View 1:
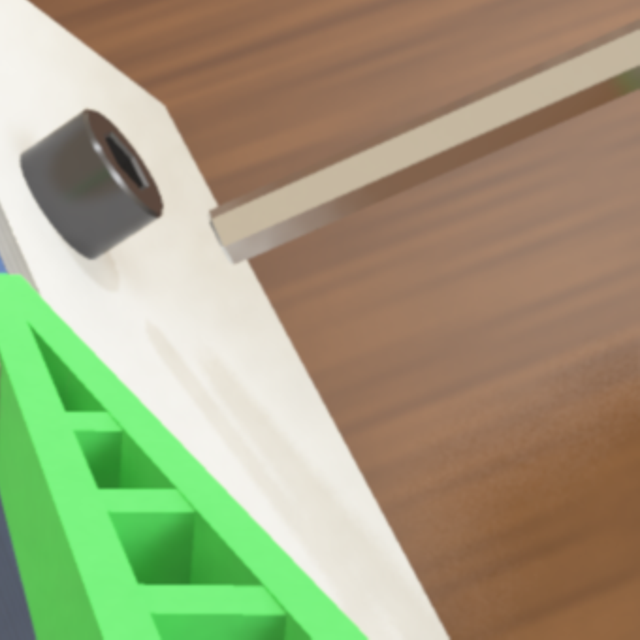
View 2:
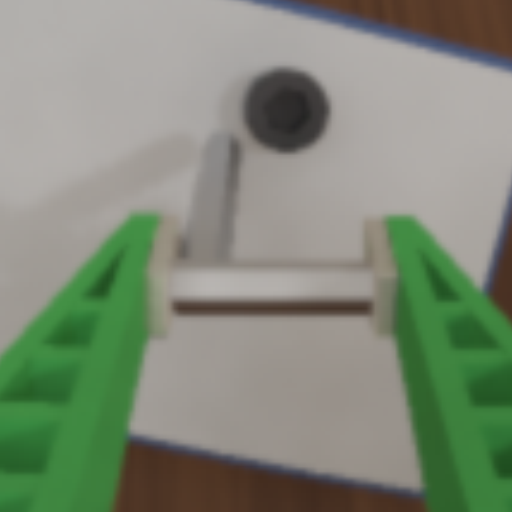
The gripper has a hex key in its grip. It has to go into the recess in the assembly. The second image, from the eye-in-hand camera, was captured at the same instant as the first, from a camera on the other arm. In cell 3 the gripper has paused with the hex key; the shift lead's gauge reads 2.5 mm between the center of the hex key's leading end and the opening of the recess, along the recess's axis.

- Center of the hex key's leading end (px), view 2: (222,147)

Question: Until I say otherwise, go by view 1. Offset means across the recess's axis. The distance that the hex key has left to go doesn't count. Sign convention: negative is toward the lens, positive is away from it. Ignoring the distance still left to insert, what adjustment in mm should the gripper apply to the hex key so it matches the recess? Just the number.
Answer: -2
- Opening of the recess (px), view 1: (126,160)

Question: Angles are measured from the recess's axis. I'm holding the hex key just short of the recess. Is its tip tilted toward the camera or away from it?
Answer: Toward the camera.

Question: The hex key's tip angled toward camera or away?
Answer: toward

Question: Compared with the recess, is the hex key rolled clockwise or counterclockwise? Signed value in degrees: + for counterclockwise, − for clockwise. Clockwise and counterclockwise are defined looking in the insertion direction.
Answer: 14.8
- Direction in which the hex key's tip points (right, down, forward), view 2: [0.02, -0.27, 0.96]
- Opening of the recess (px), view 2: (288,111)
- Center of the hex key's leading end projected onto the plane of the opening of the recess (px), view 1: (196,252)
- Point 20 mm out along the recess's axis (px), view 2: (306,122)
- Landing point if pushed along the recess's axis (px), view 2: (221,146)
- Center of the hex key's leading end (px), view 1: (218,239)
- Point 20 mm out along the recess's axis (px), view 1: (303,42)

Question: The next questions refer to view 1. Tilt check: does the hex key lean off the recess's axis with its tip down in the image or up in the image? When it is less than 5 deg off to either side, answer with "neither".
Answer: Up

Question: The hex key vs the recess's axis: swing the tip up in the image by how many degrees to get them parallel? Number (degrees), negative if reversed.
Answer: -8.8

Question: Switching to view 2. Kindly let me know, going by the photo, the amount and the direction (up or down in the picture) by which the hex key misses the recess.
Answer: Down, 5 mm

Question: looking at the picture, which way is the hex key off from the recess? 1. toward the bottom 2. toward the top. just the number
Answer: 1
